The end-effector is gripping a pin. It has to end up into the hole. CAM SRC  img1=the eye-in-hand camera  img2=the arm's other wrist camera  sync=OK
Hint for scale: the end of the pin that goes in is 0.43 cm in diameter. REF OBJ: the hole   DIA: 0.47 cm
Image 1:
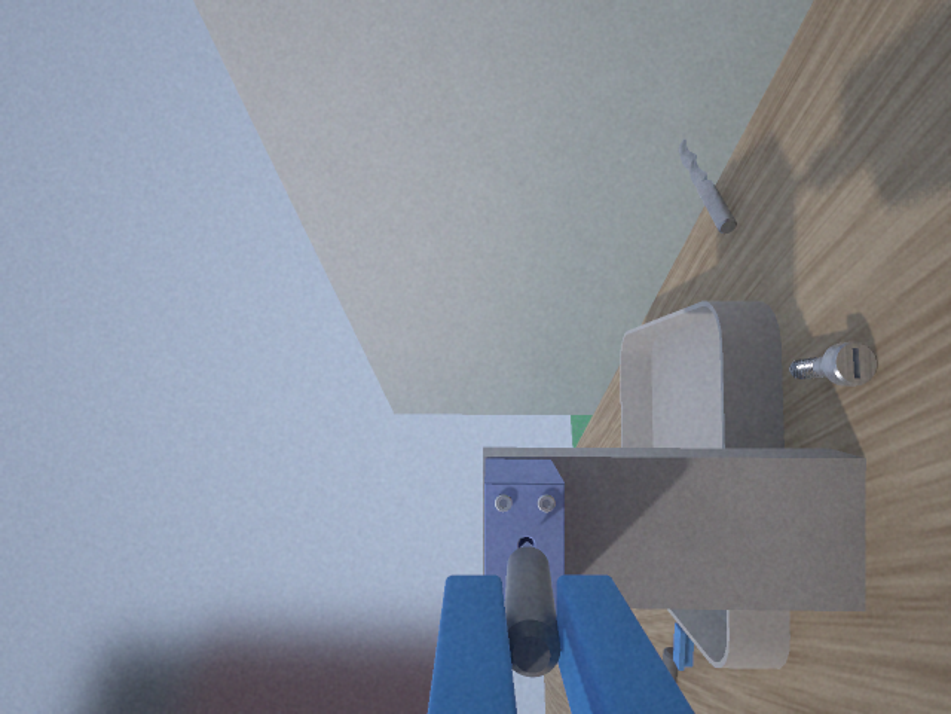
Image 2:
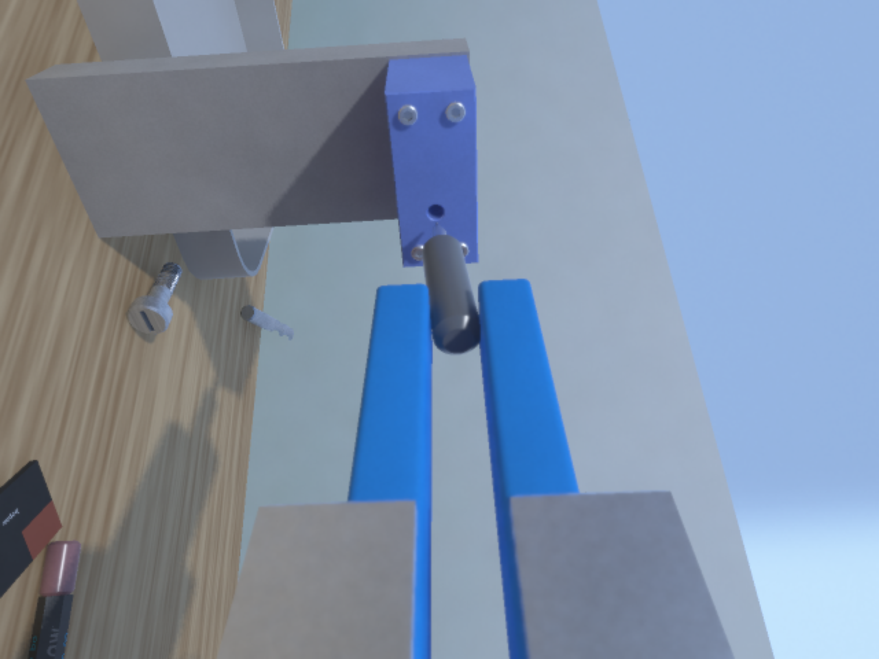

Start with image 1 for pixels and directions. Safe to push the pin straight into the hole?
Not yet. Tilt the pin's rear end 3° right, pivoting on its tip. Move the pin 2 mm to the far side. Then push it straight in.
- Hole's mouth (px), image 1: [526, 545]
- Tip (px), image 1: [527, 542]
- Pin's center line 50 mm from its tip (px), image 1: [530, 638]
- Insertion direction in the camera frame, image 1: [0.03, 0.00, 1.00]
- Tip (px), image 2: [436, 223]
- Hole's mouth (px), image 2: [435, 212]
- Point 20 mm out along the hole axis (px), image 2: [437, 247]
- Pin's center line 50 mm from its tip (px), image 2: [456, 326]
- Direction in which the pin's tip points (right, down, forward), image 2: [-0.09, -0.60, 0.80]
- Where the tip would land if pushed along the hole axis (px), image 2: [436, 218]
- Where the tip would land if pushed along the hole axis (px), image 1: [526, 538]

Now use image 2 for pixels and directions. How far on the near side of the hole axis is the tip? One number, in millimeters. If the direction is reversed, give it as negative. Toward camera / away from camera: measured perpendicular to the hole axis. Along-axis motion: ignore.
-2

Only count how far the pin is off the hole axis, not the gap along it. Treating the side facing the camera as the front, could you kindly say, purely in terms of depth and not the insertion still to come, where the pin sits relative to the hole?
Behind it
